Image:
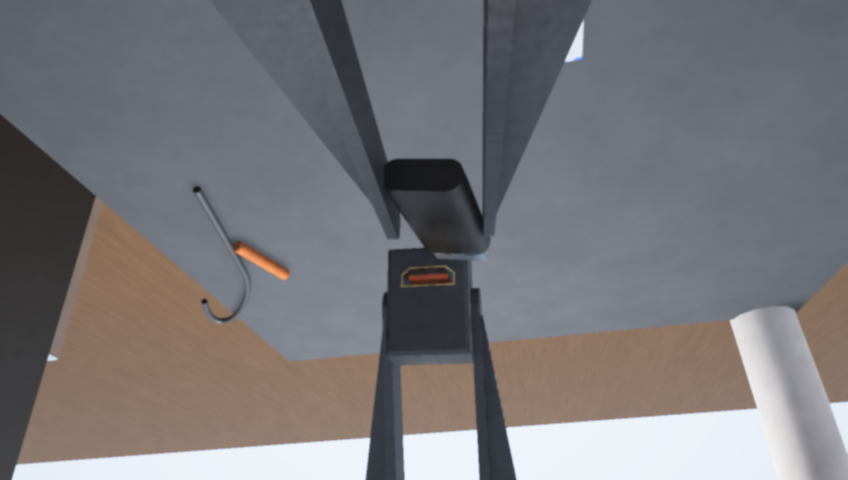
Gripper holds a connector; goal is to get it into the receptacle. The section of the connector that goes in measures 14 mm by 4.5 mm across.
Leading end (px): (463, 252)
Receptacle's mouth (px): (427, 276)
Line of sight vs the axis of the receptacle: 20°
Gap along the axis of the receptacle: 2.1 mm
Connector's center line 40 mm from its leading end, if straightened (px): (444, 188)
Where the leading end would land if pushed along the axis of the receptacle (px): (463, 255)

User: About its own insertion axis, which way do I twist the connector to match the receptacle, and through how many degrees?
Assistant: Counterclockwise, through 8 degrees.

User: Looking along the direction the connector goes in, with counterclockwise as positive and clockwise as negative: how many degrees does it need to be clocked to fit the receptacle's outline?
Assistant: 8°

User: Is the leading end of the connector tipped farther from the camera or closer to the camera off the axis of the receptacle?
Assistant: Closer

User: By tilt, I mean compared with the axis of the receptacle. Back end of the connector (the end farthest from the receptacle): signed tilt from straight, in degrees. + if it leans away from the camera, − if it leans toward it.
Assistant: 2°

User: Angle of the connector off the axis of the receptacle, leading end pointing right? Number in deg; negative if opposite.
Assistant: 5

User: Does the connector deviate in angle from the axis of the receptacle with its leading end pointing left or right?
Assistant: Right

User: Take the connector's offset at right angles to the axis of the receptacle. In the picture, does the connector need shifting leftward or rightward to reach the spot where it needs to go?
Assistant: It needs shifting leftward.

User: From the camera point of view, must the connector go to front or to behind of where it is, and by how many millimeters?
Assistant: To front, 2.0 mm

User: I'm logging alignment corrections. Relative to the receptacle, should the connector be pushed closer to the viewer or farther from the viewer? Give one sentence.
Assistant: It should be pushed closer to the viewer.
